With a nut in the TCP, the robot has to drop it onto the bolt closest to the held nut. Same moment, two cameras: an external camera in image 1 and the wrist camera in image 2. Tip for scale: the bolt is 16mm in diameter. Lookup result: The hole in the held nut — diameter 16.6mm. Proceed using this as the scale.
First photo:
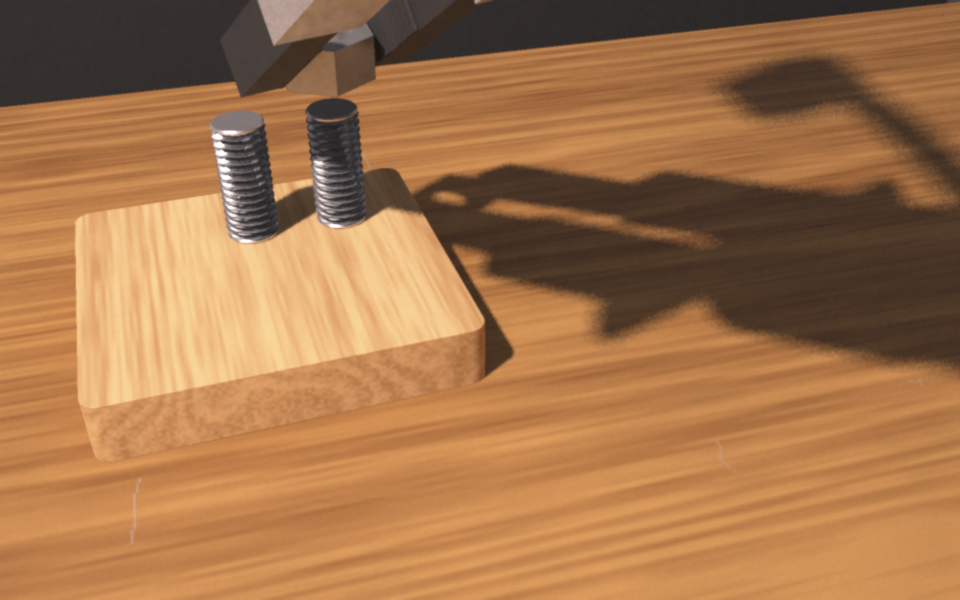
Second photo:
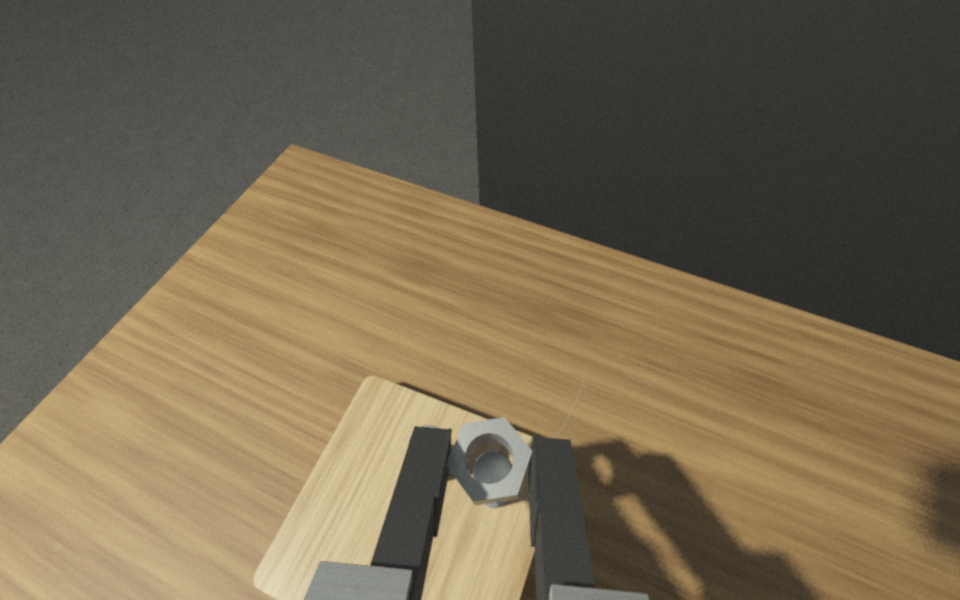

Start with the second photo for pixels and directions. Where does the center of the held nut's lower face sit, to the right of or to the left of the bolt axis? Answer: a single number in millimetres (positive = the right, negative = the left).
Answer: -0.7
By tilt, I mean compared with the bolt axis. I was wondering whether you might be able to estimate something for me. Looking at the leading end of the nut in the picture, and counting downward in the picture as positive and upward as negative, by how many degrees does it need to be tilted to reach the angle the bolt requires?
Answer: +4°
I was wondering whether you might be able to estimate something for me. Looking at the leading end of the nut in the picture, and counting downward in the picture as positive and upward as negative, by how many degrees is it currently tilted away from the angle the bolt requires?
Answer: -4°
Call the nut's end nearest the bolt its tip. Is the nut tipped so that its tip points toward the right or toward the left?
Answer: Its tip points toward the right.
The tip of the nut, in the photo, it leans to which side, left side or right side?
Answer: right
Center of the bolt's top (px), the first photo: [331, 107]
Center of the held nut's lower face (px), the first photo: [326, 74]
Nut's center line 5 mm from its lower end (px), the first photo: [325, 58]
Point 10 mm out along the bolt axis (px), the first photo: [328, 75]
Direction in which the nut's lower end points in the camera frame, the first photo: [-0.01, 0.78, 0.62]
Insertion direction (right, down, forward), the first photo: [0.01, 0.83, 0.56]
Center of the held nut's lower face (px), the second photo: [490, 464]
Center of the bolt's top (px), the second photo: [492, 470]
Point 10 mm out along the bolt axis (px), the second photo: [492, 464]
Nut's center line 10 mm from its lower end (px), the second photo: [489, 459]
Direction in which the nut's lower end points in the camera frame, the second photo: [0.06, 0.47, 0.88]
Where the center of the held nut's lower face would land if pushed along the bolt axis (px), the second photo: [490, 471]
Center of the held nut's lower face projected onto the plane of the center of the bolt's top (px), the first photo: [330, 108]
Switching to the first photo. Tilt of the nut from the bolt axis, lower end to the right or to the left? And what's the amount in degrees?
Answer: 0 degrees
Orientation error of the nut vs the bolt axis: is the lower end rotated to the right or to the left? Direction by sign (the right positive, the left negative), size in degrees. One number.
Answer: 0
